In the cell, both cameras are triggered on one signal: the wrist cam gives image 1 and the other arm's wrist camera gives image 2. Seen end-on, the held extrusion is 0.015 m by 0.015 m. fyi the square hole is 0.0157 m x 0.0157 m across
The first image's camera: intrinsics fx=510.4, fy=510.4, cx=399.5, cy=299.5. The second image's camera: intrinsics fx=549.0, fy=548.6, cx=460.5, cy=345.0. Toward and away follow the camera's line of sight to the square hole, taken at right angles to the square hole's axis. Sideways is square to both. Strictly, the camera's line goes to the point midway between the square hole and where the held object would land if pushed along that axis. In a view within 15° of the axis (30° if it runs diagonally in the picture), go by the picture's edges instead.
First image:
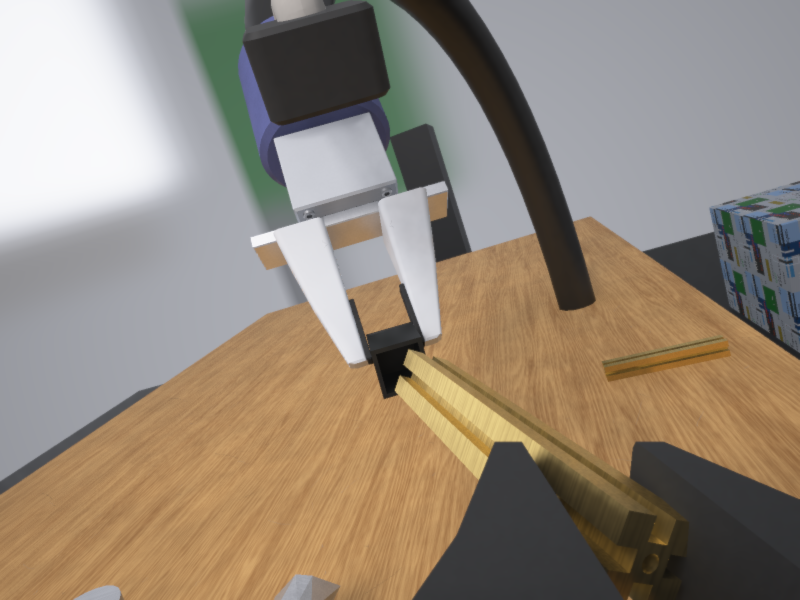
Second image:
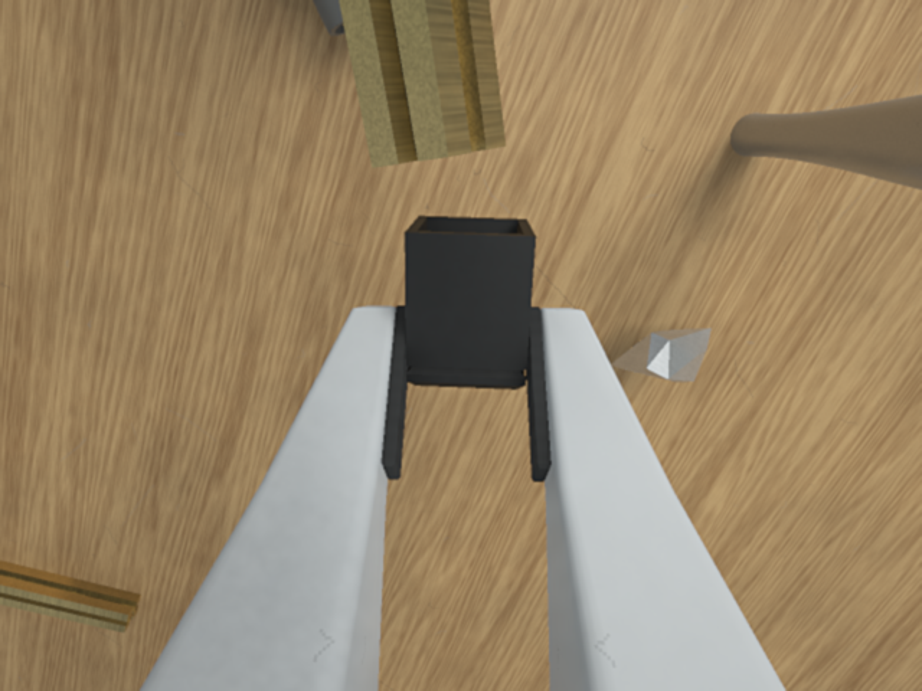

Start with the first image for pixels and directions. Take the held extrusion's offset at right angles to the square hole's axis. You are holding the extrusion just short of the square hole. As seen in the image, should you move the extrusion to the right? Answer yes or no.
No

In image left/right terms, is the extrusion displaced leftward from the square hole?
No

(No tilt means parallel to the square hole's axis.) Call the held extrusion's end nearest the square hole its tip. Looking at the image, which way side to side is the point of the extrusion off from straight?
Left

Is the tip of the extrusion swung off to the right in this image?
No.

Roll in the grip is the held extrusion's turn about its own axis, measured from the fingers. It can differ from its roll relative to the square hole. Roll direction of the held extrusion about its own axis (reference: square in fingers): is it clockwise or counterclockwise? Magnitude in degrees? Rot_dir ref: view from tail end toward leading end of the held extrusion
clockwise, 20°

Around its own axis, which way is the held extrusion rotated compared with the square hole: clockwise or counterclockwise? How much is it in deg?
clockwise, 34°

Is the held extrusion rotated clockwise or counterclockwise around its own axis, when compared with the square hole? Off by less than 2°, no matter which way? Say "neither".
clockwise
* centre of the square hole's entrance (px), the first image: (402, 368)
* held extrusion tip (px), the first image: (421, 375)
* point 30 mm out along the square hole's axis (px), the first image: (415, 399)
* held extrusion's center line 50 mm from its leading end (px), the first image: (487, 429)
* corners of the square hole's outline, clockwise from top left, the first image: (375, 354), (417, 342), (428, 381), (386, 394)
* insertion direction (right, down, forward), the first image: [-0.13, -0.19, 0.97]
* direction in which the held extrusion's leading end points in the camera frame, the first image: [-0.30, -0.14, 0.95]
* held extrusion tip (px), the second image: (439, 157)
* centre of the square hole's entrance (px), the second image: (471, 224)
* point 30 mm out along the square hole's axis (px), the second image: (478, 9)
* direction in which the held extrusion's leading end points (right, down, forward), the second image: [0.15, 0.93, 0.34]
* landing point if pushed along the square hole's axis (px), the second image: (439, 223)
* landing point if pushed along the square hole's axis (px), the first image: (416, 366)

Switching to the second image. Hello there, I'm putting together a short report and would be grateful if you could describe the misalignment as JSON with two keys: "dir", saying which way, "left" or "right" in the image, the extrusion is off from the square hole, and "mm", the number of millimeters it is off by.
{"dir": "left", "mm": 5.2}
